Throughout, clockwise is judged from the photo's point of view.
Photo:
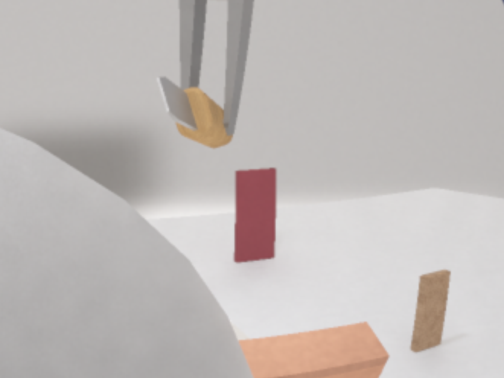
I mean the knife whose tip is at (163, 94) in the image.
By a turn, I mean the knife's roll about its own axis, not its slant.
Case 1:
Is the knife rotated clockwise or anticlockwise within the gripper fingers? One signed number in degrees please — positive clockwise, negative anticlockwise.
-18
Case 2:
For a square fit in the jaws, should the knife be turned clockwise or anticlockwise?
clockwise
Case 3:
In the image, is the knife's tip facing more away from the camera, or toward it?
toward
